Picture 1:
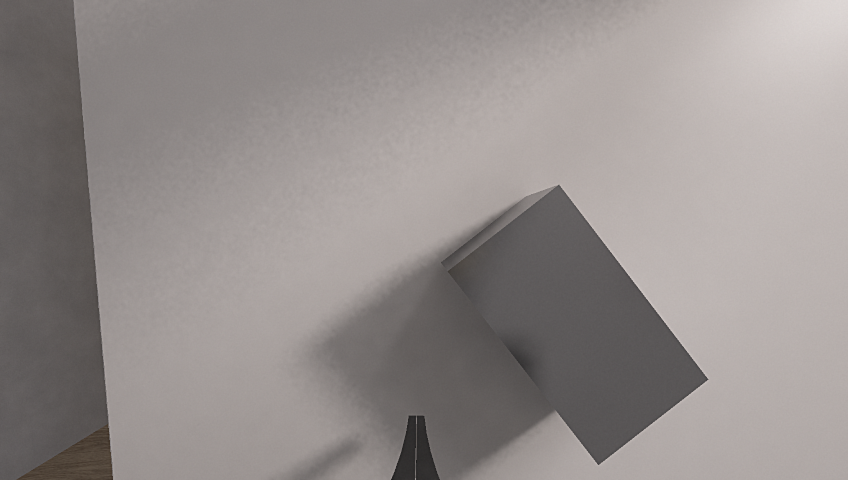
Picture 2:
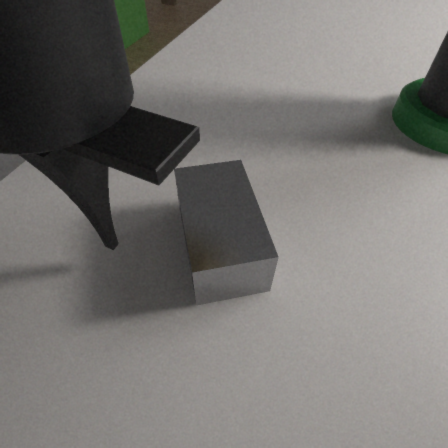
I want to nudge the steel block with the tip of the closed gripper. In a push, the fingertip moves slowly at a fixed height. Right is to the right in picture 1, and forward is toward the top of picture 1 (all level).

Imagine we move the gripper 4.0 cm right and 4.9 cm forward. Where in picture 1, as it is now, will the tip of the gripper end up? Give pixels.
[536, 274]

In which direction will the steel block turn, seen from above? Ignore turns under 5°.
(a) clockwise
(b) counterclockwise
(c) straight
a

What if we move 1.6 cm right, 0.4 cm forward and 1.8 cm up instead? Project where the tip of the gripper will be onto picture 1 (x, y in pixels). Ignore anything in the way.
[474, 438]

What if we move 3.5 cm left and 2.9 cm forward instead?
[310, 334]

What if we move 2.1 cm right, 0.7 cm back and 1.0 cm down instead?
[475, 425]

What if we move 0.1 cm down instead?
[416, 420]
